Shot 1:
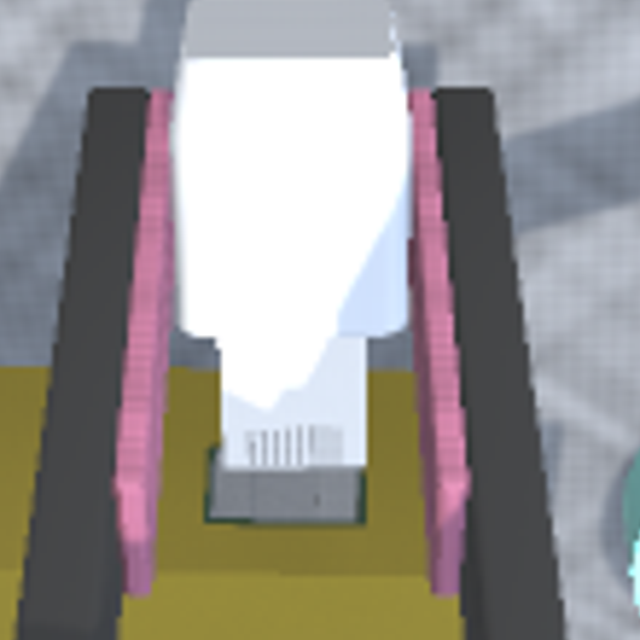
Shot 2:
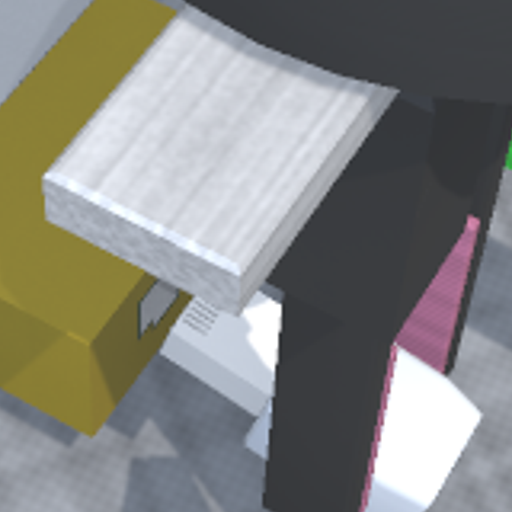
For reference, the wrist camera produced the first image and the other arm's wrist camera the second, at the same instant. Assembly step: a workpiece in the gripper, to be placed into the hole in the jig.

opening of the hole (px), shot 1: (285, 484)
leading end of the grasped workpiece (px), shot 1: (294, 444)
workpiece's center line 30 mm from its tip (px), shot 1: (290, 122)
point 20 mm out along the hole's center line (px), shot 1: (284, 318)
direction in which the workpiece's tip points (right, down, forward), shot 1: [0.01, 0.91, 0.42]
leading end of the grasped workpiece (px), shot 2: (187, 307)
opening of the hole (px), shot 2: (166, 285)
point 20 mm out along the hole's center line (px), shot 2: (304, 356)
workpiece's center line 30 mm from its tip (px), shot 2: (387, 439)
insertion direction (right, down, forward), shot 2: [-0.86, -0.44, 0.25]
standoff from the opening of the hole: 0.0037 m
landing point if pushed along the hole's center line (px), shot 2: (162, 294)
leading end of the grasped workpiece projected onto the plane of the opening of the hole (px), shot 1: (294, 473)
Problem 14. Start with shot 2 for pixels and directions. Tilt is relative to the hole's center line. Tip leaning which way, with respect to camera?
Toward the camera.
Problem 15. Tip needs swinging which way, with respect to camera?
Away from the camera.
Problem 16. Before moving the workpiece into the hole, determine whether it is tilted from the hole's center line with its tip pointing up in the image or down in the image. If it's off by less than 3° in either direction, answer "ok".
up
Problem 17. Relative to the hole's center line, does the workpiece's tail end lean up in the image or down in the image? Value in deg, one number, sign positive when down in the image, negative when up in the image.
6
